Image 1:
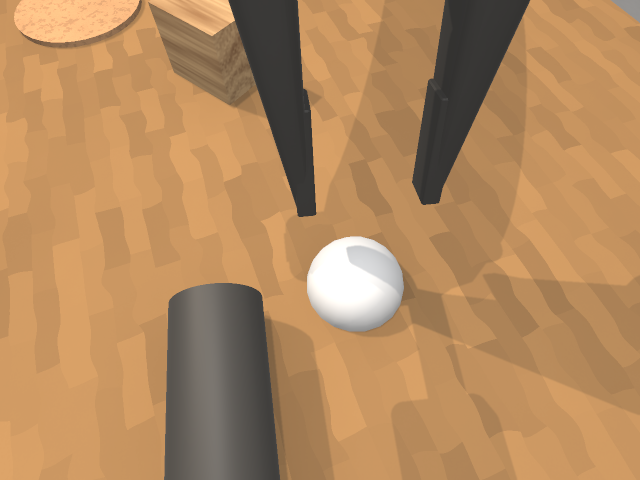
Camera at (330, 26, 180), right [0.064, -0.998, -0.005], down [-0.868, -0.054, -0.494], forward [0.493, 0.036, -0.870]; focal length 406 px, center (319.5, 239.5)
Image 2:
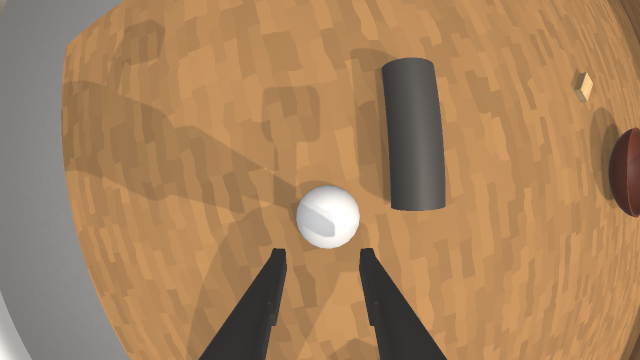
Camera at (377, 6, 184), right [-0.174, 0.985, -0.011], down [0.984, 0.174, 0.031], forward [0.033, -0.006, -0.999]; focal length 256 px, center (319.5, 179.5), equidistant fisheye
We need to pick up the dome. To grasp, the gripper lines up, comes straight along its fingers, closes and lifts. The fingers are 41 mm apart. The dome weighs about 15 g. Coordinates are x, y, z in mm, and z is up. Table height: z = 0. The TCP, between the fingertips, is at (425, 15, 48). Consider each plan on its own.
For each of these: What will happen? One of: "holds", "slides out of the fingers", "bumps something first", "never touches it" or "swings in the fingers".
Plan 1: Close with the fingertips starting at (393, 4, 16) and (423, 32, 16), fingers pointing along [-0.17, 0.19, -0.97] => slides out of the fingers
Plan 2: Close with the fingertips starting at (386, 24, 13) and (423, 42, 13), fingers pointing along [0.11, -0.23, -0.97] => slides out of the fingers
